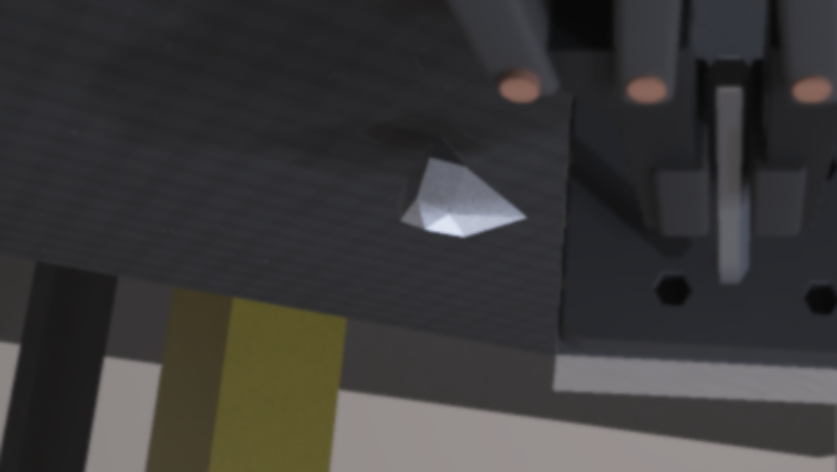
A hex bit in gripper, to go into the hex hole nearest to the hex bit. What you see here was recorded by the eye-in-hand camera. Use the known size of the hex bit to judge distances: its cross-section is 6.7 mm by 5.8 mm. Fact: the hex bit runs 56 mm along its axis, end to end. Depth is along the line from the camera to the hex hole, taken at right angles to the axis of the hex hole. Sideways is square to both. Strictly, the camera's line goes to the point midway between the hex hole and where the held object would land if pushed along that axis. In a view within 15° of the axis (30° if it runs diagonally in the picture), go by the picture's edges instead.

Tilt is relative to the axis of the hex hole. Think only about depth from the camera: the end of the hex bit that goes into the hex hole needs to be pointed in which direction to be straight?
Away from the camera

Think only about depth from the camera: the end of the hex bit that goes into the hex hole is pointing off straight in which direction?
Toward the camera

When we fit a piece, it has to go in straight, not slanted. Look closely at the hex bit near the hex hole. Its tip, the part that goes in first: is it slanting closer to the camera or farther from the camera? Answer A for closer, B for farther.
A

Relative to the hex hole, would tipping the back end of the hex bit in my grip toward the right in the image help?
Yes

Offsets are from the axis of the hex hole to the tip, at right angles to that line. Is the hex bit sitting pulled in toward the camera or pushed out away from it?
Pushed out away from the camera, 5.4 mm.

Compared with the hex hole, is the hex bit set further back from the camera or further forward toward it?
Further back

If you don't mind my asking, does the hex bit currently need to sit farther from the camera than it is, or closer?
closer

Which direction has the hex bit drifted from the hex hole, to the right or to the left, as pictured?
It has drifted to the right.

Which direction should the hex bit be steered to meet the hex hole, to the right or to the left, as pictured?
It should be steered to the left.

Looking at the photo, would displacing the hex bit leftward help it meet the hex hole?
Yes
